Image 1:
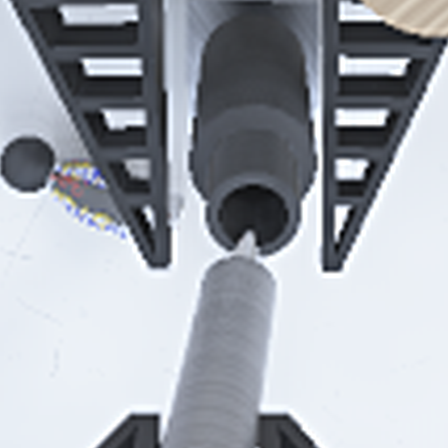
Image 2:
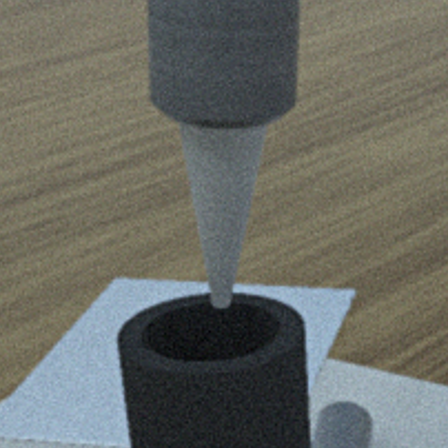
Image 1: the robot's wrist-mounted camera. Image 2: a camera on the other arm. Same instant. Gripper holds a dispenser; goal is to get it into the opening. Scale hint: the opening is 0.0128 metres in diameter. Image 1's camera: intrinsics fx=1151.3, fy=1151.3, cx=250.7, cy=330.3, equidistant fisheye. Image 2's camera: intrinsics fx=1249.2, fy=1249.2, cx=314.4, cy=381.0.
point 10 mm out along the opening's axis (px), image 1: (253, 242)
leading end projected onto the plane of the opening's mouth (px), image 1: (249, 232)
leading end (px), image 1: (249, 235)
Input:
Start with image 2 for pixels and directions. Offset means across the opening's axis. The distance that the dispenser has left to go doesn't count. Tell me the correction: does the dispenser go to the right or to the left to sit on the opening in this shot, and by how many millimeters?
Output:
To the left, 1.1 millimeters
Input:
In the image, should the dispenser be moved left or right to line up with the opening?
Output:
Left
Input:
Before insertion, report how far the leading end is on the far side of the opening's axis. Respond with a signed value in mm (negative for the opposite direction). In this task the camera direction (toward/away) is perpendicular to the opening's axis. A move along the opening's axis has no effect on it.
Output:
3.2
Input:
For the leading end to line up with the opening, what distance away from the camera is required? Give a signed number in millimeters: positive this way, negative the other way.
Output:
-3.2
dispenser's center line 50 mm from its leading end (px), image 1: (219, 394)
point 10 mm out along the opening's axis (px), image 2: (202, 228)
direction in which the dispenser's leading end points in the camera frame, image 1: [0.09, -0.53, 0.84]
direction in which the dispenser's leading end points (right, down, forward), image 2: [-0.04, 0.88, 0.48]
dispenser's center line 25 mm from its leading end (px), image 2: (223, 36)
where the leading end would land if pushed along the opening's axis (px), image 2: (222, 315)
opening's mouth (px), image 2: (211, 330)
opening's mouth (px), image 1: (253, 216)
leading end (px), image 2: (221, 304)
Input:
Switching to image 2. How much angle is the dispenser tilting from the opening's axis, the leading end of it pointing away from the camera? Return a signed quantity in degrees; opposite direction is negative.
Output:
1
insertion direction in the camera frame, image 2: [0.04, 0.88, 0.47]
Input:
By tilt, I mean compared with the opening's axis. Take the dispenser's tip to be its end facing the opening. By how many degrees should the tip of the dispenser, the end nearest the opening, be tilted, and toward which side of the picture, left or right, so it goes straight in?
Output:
5° to the right
